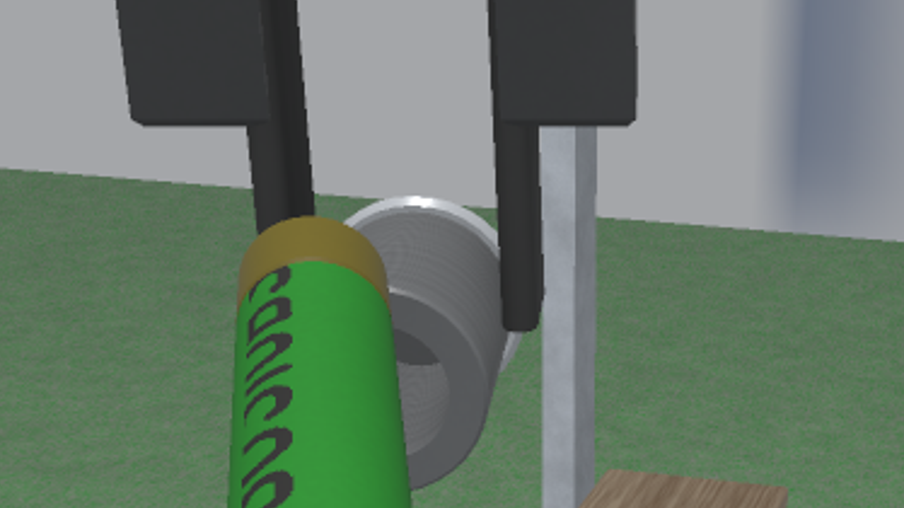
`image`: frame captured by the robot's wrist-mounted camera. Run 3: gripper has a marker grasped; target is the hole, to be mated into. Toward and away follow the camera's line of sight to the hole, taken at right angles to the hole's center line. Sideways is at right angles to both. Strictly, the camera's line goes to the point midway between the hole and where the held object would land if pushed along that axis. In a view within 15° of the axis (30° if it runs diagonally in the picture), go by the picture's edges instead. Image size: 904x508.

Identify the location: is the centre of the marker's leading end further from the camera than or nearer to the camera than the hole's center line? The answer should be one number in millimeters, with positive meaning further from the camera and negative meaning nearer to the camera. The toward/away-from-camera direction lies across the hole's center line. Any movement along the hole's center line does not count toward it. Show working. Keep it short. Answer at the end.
Leading end at (313, 280), hole at (379, 393)
Gap along the axis ≈ 7.0 mm
Pushed straight in, it lands at (326, 261)
Its miss has a component of 89.4 px nearer to the camera
Scale that way ≈ 9.71 px/mm
Offset = 89.4 / 9.71 = 9.2 mm
Final answer: -9.2
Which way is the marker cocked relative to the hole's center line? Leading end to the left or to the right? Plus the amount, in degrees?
13 degrees left
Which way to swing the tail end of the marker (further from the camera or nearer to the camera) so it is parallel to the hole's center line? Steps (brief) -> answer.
Leading end at (313, 280)
30 mm back along its center line: (318, 439)
If it were straight, that would be at (247, 378)
The difference has a component of 24.1 px further from the camera
At about 11.83 px/mm, that's 24.1 / 11.83 = 2.0 mm
Its tail end leans asin(2.0 / 30) = 4° that way, so its leading end points nearer to the camera
Final answer: Nearer
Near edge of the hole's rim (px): (411, 335)
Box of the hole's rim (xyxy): [308, 326, 449, 458]
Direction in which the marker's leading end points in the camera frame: [-0.20, -0.55, 0.81]
